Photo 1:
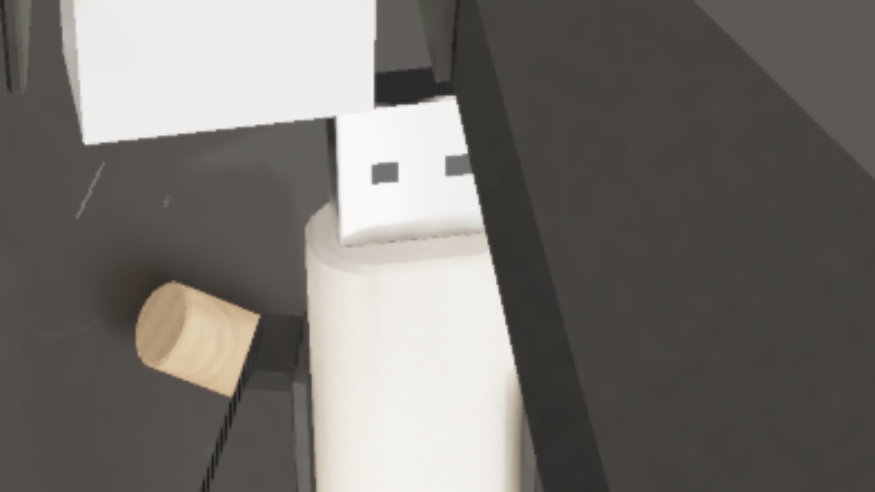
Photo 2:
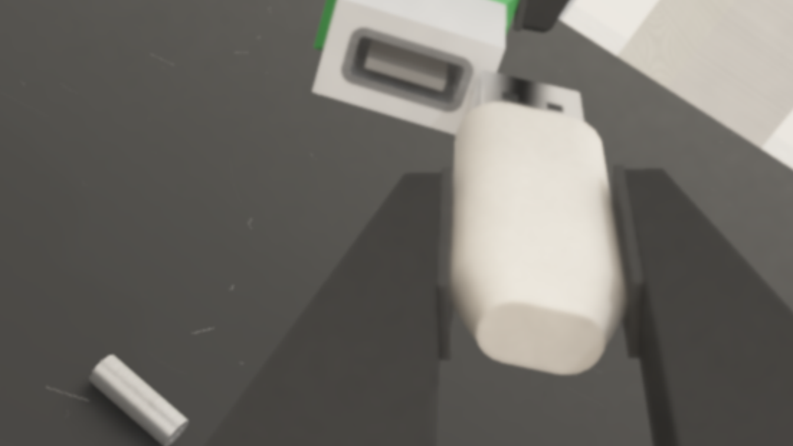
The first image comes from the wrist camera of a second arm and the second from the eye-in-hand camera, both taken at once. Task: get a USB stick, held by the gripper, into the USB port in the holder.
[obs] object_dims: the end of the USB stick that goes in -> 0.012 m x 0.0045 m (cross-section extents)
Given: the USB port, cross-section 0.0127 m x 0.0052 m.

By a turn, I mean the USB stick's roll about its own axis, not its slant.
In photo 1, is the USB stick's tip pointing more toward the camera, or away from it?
toward
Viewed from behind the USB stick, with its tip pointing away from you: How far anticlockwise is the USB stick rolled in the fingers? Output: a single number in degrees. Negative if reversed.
-16
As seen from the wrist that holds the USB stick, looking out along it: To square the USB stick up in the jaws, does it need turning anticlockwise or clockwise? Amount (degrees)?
16° anticlockwise
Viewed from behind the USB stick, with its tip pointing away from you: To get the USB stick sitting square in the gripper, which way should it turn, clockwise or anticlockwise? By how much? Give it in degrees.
16° anticlockwise
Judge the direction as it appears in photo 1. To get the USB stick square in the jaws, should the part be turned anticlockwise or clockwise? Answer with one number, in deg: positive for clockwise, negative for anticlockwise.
16
